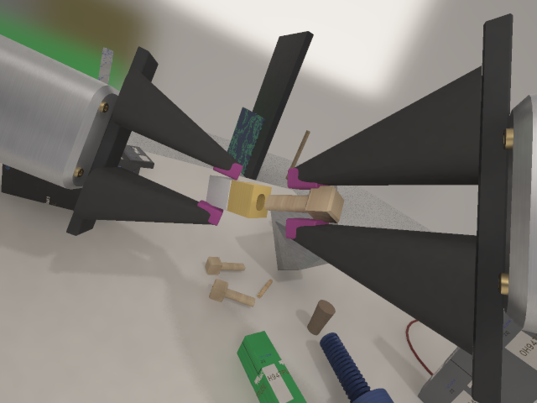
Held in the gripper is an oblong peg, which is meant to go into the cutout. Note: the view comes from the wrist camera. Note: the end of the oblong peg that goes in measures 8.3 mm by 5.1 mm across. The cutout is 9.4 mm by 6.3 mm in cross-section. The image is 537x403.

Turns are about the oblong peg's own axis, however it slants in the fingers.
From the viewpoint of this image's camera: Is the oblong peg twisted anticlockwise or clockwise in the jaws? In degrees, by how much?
Clockwise, 26 degrees
